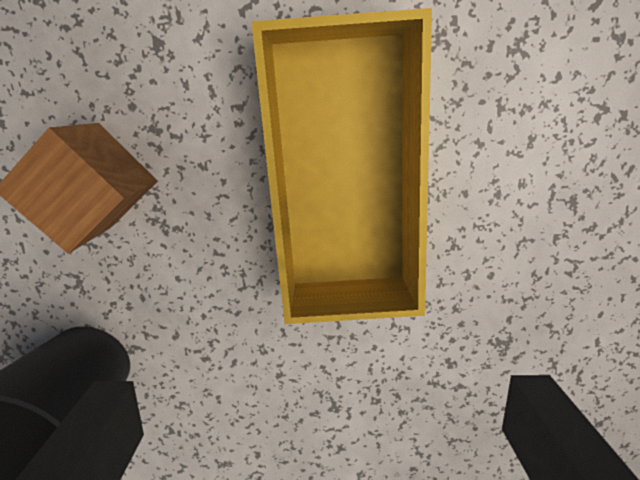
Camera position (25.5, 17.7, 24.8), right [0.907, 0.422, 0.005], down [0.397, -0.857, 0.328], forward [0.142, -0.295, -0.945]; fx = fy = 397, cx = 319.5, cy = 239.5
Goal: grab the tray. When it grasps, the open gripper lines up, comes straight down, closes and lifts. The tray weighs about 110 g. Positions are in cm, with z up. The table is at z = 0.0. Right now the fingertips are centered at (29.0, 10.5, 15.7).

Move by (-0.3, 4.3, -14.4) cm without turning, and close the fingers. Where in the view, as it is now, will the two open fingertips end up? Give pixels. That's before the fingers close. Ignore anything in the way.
(258, 174) and (432, 172)

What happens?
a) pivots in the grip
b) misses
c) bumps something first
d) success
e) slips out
d

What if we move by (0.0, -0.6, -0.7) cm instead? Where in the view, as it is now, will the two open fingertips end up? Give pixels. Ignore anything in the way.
(144, 402) and (482, 397)

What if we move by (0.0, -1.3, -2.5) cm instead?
(159, 382) and (451, 378)
